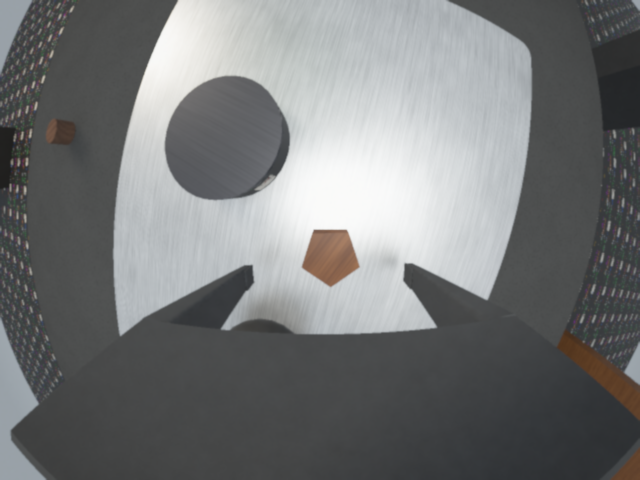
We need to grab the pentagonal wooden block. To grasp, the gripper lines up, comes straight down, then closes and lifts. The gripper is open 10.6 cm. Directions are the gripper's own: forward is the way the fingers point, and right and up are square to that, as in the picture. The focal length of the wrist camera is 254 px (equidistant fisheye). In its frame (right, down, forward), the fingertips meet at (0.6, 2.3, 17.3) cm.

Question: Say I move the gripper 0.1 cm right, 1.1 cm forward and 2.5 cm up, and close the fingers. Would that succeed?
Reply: Yes.

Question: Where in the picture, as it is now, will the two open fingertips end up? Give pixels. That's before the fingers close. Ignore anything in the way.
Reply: (256, 235) and (402, 234)
